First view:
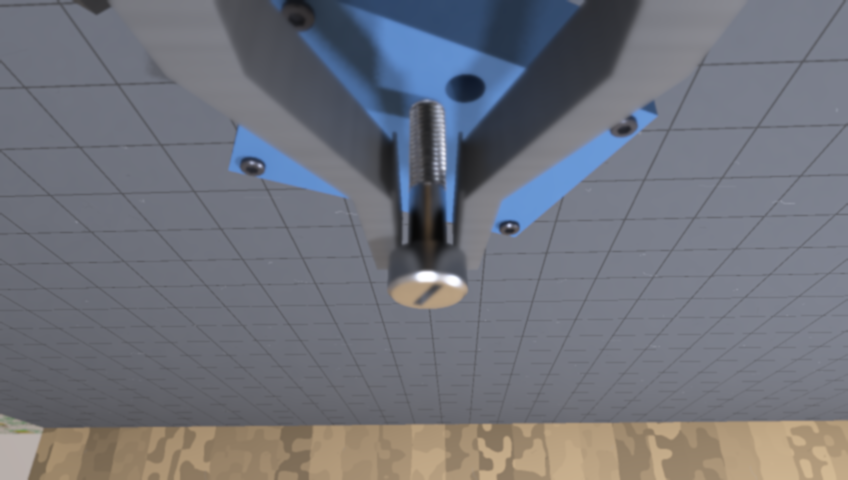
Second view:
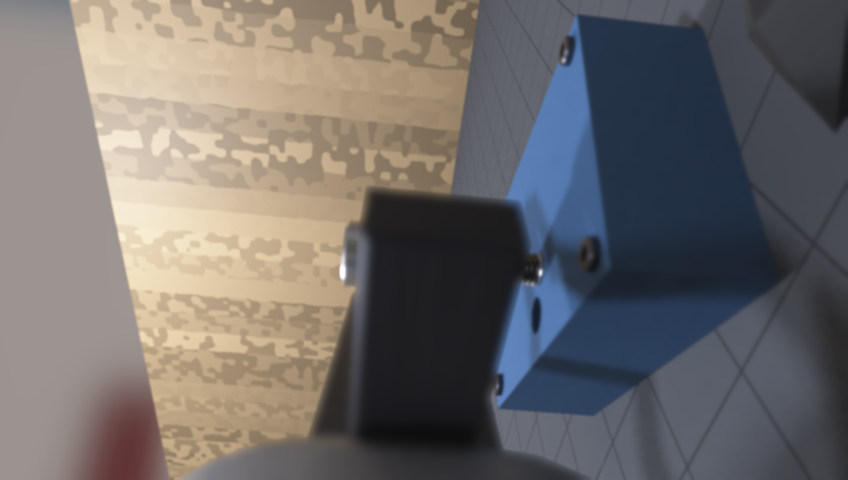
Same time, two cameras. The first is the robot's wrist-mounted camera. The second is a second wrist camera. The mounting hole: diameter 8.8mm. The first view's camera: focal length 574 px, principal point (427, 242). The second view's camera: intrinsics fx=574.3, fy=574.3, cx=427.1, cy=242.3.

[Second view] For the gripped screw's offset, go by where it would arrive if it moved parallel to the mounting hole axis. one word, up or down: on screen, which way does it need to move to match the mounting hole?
down
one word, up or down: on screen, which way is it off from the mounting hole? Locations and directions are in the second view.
up
